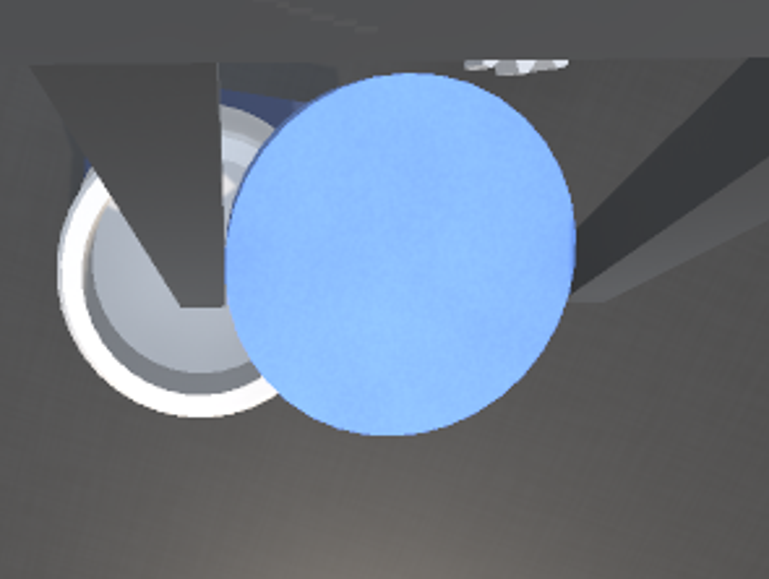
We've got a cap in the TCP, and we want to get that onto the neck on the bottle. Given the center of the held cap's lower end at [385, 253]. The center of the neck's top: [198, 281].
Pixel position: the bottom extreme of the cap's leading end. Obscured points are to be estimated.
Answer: [376, 408]

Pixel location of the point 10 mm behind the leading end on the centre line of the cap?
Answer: [395, 263]

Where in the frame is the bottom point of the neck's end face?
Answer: [201, 413]

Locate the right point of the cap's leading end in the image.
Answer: [543, 253]

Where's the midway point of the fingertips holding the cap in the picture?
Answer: [390, 279]

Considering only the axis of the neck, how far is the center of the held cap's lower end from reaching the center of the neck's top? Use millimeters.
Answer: Hard to tell when looking along the axis: about 0 to 10 mm. A side view would settle it.

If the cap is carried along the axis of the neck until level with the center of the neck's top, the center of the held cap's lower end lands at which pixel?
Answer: [384, 253]

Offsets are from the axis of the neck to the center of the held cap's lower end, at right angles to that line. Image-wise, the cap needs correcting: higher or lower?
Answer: Lower

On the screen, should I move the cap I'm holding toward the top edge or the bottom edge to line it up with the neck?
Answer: bottom

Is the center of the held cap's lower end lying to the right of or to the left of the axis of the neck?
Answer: Right

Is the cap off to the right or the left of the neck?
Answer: It's off to the right.

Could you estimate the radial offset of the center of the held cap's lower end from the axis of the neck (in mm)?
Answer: 29
